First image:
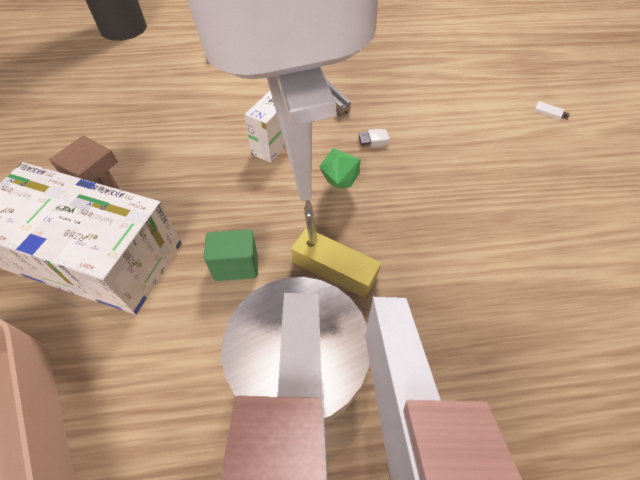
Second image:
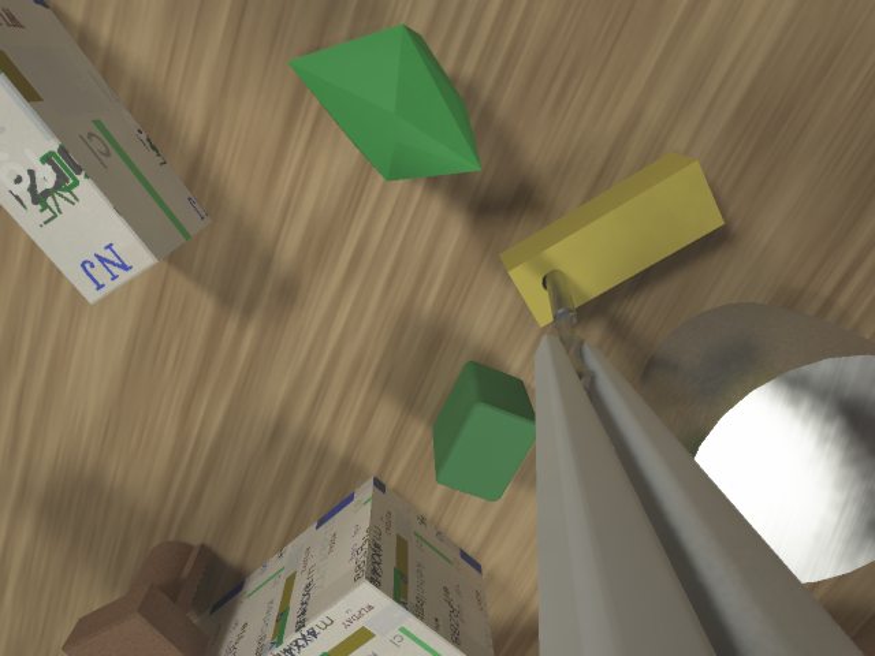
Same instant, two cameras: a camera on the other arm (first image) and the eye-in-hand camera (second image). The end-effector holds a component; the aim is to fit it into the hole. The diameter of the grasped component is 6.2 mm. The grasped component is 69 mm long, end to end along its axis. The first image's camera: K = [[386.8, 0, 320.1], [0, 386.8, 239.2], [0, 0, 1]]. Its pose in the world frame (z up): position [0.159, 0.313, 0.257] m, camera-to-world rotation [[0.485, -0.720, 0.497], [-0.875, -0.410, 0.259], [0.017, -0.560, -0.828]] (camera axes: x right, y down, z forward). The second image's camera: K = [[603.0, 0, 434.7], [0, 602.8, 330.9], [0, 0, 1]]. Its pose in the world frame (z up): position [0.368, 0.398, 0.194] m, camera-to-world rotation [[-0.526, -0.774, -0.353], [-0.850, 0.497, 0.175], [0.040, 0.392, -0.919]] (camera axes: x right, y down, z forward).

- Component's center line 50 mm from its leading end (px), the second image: (573, 353)
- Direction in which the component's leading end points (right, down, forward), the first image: [0.08, 0.64, 0.76]
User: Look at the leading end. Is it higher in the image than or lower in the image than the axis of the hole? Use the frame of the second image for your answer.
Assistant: Higher
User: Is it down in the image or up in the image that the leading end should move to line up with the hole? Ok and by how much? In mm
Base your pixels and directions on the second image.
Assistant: Down, 1.8 mm
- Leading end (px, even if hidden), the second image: (555, 278)
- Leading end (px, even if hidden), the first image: (313, 241)
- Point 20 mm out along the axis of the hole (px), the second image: (568, 305)
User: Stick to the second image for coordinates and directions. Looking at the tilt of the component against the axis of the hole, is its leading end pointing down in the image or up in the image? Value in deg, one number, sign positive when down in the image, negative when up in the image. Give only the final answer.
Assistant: -2
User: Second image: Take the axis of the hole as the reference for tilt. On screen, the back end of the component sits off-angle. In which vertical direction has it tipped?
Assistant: Down
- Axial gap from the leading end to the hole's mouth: 1.5 mm
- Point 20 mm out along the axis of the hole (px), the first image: (310, 227)
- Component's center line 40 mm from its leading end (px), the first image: (307, 202)
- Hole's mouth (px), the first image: (310, 243)
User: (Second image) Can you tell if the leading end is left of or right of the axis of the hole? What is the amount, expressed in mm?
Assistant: Right, 0.4 mm
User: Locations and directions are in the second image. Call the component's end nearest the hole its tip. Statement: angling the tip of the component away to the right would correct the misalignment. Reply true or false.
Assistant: false
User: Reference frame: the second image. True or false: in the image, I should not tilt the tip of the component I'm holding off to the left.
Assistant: False
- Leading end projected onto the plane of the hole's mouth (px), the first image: (313, 242)
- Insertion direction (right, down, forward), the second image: [-0.04, -0.39, 0.92]
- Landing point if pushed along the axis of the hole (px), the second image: (554, 276)
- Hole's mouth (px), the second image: (552, 282)
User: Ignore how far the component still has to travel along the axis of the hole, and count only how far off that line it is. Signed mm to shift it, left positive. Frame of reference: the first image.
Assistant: 1.8 mm
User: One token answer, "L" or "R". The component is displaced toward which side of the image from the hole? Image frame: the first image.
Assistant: R
